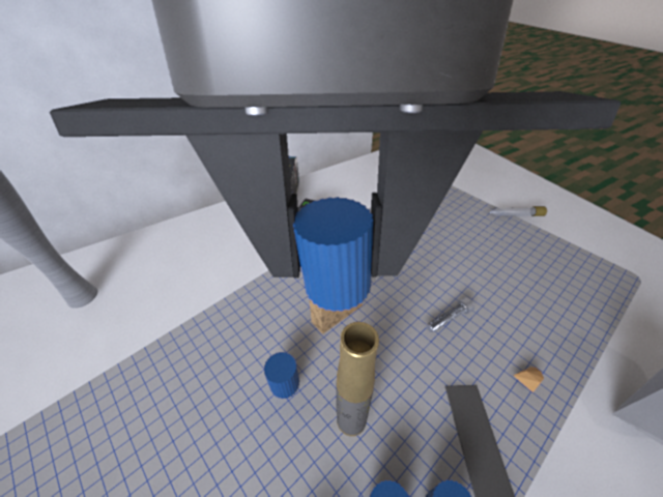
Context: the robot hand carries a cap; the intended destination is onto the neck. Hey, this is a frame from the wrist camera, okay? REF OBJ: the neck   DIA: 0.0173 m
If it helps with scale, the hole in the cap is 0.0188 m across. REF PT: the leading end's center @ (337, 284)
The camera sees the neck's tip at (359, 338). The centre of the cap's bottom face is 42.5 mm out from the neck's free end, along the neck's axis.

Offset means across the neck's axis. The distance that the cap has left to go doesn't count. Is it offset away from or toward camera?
Toward
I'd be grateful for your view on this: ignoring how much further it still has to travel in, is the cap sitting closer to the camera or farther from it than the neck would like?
closer
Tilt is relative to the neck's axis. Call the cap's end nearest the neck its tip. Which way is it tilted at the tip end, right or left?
right
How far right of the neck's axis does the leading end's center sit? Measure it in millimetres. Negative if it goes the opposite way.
-9
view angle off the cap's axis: 41°
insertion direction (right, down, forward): [0.01, 0.70, 0.71]
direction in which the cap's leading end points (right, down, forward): [0.07, 0.74, 0.67]
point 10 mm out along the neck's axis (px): (360, 326)
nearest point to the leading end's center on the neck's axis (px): (365, 277)
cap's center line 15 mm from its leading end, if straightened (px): (338, 254)
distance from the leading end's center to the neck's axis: 10 mm
